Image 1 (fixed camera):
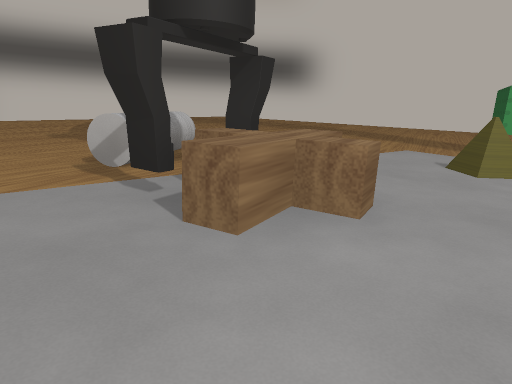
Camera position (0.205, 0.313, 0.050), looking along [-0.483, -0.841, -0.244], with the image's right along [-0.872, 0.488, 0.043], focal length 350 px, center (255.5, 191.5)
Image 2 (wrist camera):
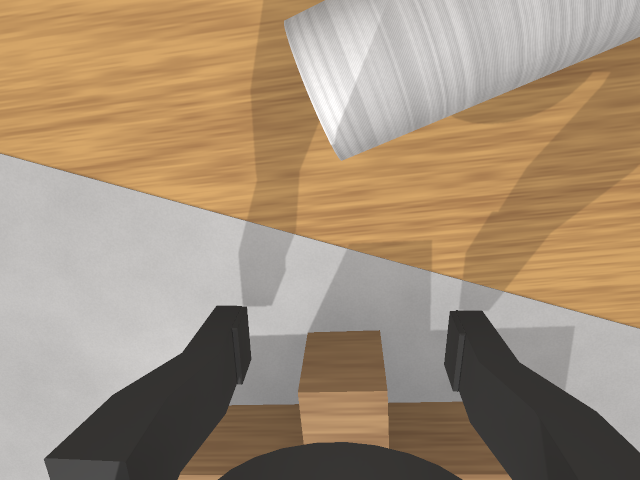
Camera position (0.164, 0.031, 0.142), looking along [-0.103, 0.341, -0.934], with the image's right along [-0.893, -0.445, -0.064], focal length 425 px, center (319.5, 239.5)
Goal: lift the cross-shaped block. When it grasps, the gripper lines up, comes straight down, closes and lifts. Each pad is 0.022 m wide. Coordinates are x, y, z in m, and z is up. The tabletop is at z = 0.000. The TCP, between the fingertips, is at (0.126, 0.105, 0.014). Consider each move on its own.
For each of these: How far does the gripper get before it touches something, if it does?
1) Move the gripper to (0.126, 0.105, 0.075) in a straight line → All the way
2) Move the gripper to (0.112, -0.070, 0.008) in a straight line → About 0.063 m
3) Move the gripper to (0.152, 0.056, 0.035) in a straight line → All the way
